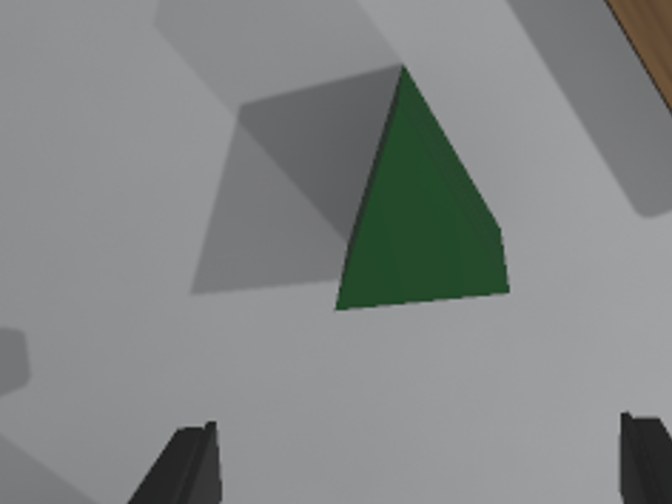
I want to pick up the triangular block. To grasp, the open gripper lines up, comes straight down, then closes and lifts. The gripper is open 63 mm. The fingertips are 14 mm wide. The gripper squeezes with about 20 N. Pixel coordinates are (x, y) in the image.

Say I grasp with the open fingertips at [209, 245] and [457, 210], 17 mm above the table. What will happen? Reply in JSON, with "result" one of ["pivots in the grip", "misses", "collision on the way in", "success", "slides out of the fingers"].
{"result": "collision on the way in"}
